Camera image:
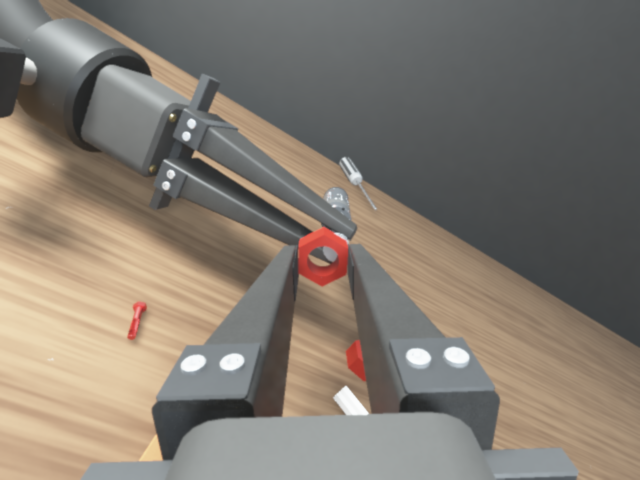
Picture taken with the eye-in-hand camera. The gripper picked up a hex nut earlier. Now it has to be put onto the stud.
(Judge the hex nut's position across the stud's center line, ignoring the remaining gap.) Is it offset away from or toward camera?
Toward
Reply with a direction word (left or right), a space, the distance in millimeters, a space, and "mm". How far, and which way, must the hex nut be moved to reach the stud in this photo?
right 7.6 mm
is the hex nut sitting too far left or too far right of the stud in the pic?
too far left
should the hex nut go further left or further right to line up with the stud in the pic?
further right
